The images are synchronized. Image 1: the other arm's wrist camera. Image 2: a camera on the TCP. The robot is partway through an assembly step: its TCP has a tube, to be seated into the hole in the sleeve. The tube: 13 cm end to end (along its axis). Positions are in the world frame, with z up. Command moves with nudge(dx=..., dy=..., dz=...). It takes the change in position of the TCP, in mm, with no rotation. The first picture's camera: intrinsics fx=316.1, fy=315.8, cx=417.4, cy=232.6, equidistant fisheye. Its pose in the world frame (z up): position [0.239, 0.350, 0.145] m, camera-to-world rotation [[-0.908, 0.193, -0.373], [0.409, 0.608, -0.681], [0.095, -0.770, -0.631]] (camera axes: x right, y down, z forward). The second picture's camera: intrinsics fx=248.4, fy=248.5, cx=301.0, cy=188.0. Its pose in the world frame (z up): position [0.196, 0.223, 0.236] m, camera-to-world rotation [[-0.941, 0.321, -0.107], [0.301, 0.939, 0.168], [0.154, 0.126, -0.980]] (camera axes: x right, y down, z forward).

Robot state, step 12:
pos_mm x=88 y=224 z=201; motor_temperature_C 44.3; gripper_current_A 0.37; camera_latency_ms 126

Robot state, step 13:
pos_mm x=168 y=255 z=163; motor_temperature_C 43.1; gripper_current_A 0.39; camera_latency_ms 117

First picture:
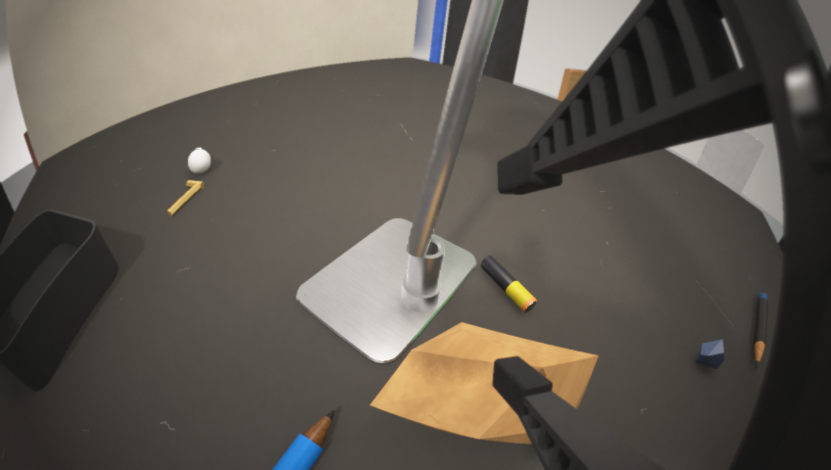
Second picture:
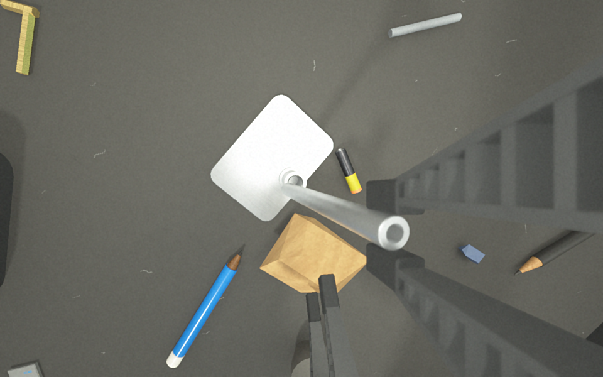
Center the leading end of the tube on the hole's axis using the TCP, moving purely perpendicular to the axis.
nudge(dx=-7, dy=-3, dz=0)
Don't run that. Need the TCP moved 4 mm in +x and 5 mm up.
nudge(dx=4, dy=0, dz=5)
